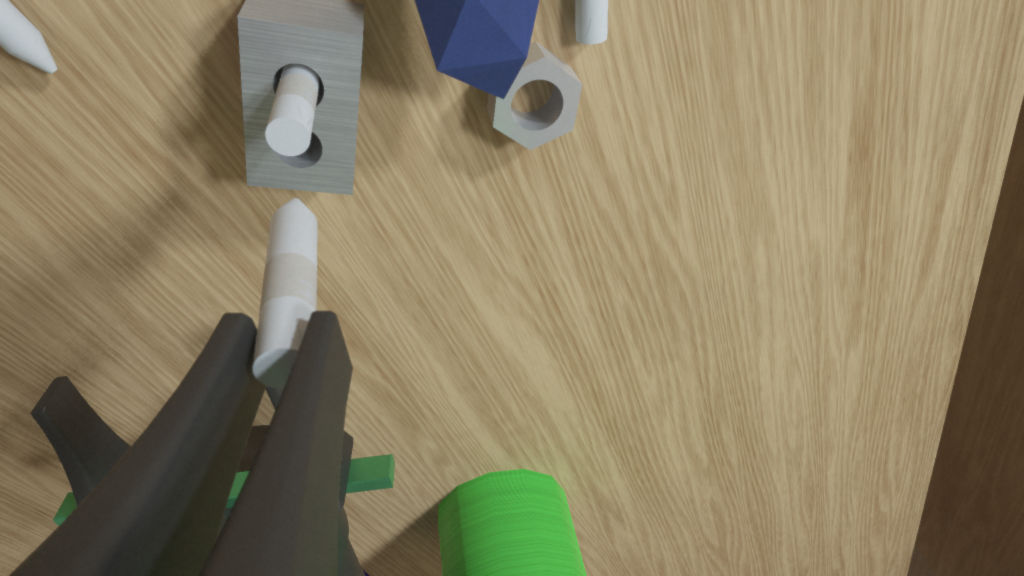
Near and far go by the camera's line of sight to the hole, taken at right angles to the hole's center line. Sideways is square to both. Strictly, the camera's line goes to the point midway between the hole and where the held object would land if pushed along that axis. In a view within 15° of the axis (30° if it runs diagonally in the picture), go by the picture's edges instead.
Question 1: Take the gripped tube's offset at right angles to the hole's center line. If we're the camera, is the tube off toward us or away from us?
toward us

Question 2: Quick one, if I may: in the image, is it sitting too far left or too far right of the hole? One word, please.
right

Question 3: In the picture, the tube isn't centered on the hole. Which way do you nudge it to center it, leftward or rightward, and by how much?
Leftward, 1.5 mm

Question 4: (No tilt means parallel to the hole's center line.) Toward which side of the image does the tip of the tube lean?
Left

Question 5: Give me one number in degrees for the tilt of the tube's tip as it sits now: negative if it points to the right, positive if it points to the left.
+3°

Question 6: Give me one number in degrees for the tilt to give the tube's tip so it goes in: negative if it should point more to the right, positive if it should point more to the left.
-3°
